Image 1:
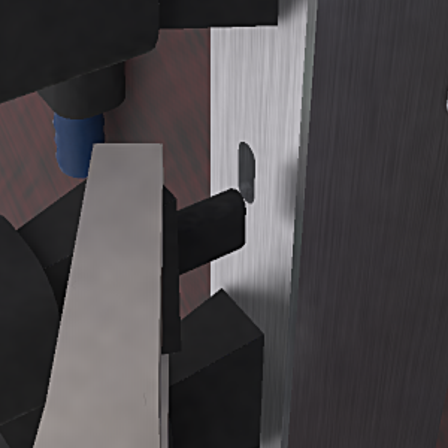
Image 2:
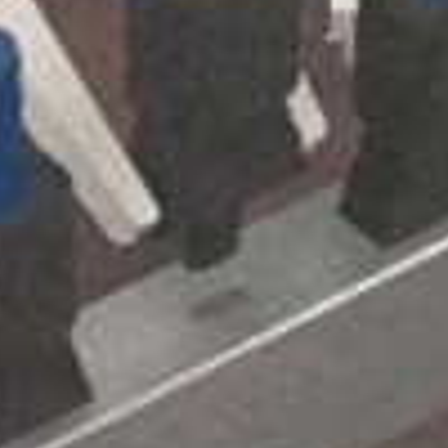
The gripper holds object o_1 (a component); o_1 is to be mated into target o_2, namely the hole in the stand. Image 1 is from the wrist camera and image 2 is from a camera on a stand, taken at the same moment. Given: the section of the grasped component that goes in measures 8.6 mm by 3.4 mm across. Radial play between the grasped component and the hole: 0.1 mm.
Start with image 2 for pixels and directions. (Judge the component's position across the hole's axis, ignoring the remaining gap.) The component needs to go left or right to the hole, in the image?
Right

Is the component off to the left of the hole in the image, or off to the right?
It's off to the left.

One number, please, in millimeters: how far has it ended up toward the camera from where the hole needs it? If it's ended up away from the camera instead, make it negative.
-4.6 mm

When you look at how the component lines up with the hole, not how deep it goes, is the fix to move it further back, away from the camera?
No

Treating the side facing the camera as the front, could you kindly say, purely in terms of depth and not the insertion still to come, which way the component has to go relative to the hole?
Toward the front
